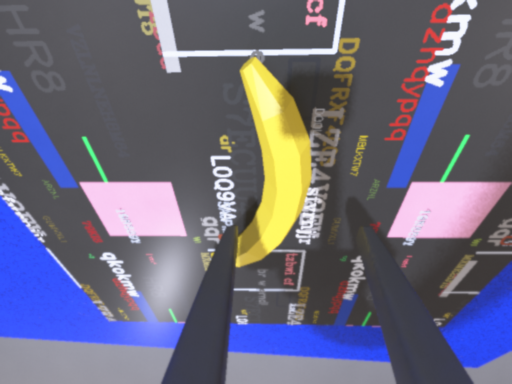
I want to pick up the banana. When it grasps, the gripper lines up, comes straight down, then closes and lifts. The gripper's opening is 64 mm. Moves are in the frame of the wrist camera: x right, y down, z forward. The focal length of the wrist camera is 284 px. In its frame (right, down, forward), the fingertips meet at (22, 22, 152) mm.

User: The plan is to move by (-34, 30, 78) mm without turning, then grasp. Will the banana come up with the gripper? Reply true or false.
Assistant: false
